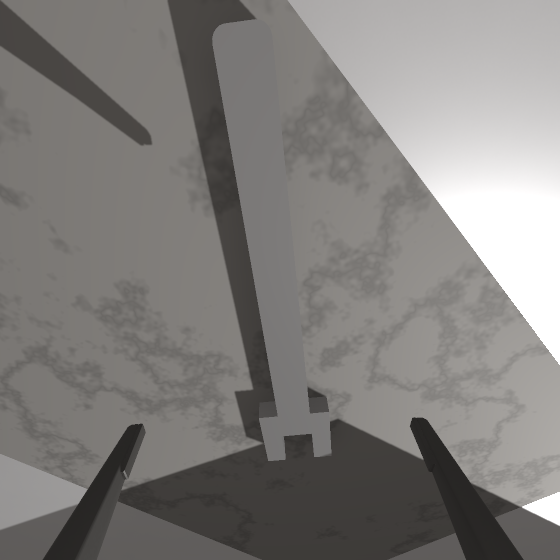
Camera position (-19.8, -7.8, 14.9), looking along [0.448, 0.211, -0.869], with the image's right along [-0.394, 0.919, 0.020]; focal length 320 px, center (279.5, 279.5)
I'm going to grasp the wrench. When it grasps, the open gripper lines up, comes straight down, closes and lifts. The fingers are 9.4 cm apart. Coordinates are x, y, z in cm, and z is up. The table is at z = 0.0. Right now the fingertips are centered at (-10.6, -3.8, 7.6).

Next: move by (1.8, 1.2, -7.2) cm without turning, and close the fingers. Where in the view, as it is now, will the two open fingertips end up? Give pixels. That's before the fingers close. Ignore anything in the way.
(202, 339) and (363, 336)

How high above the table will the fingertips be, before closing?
0.3 cm

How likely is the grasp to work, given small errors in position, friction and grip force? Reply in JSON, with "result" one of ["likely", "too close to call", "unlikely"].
{"result": "likely"}

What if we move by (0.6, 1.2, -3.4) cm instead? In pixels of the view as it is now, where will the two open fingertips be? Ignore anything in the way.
(193, 374) and (396, 370)

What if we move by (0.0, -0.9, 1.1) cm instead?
(103, 451) and (398, 444)

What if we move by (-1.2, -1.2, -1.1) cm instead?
(129, 371) and (390, 366)

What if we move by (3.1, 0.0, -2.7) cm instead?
(149, 416) and (350, 411)

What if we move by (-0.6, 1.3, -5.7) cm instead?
(211, 325) and (395, 321)

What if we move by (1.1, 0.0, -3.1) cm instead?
(163, 381) and (371, 376)

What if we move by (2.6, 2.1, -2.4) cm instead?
(196, 425) and (396, 420)

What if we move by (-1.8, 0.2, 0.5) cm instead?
(157, 410) and (455, 403)
